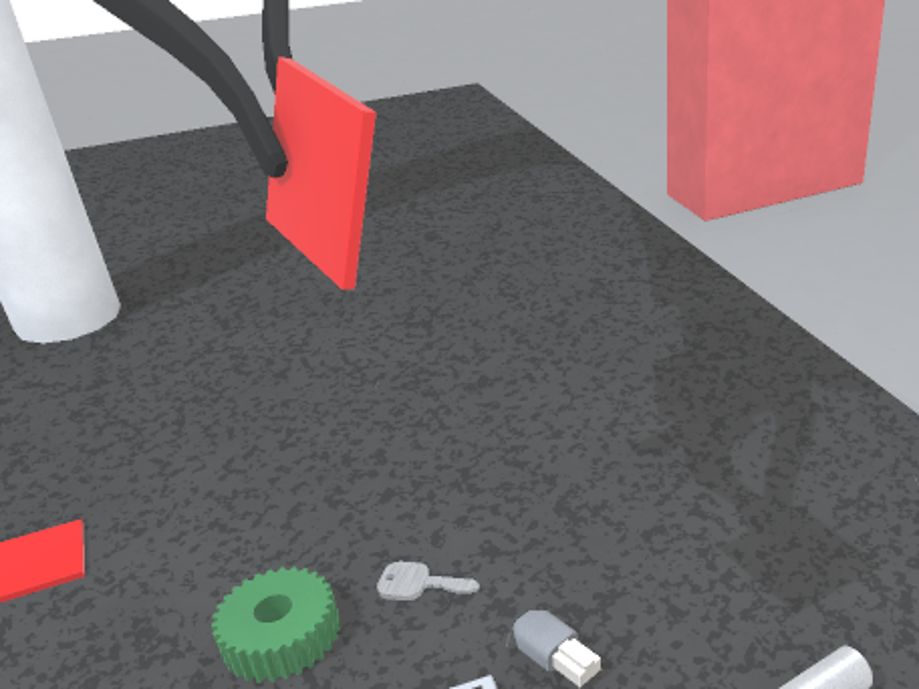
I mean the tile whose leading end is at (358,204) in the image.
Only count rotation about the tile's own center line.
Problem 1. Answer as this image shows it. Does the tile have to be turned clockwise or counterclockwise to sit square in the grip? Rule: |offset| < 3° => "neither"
counterclockwise

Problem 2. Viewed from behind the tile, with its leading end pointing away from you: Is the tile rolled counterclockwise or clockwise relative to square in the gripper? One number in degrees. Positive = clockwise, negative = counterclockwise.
-16.6

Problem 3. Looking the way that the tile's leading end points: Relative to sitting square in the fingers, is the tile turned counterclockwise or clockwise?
counterclockwise

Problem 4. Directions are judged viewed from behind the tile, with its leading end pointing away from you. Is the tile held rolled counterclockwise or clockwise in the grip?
counterclockwise
